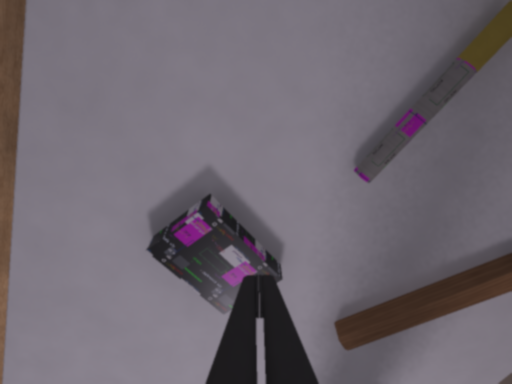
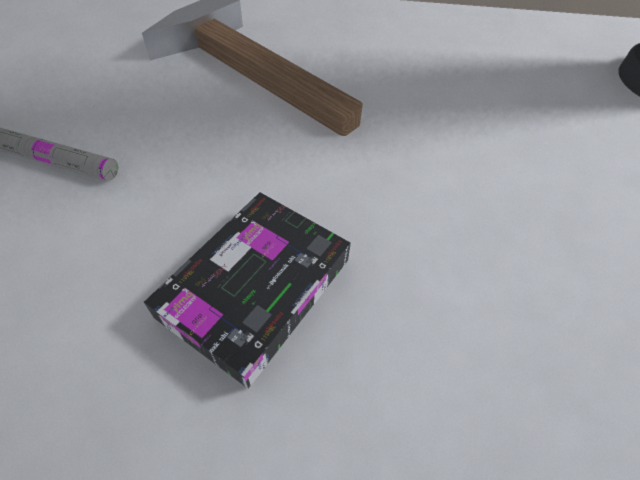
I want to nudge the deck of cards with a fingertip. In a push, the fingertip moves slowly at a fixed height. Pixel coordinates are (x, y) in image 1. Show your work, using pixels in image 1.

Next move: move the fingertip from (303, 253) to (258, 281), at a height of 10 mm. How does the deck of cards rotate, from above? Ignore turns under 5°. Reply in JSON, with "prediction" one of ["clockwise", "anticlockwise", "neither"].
Center of mass: (217, 258)
Looking along the push, its line passes 45 mm left of the center of mass.
Pushing on the left turns it clockwise.
Answer: {"prediction": "clockwise"}
